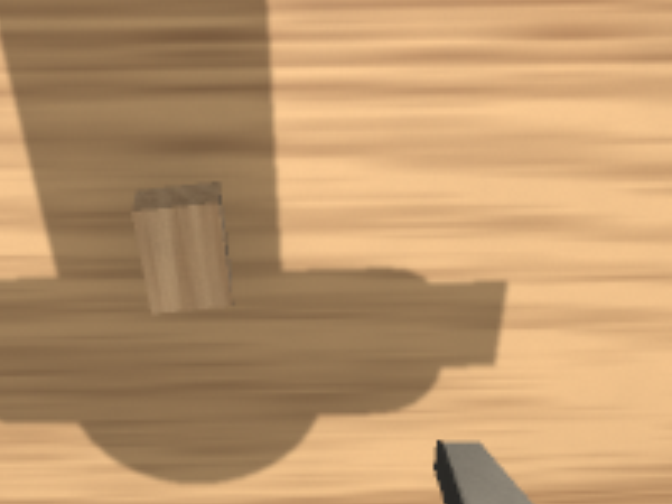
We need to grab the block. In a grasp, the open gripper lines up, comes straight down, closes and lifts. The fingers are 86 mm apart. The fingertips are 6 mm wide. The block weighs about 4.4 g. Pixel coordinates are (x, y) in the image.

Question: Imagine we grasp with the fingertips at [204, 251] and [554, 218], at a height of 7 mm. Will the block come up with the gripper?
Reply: No.
